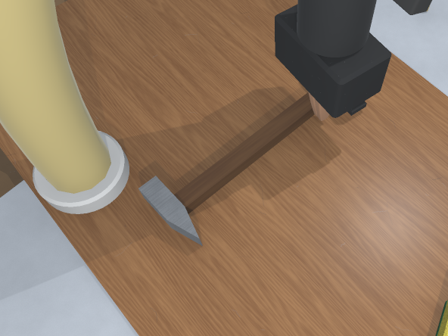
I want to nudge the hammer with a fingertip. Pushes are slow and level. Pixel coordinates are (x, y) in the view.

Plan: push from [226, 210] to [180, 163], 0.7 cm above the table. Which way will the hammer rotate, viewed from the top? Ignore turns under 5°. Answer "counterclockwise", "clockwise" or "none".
counterclockwise
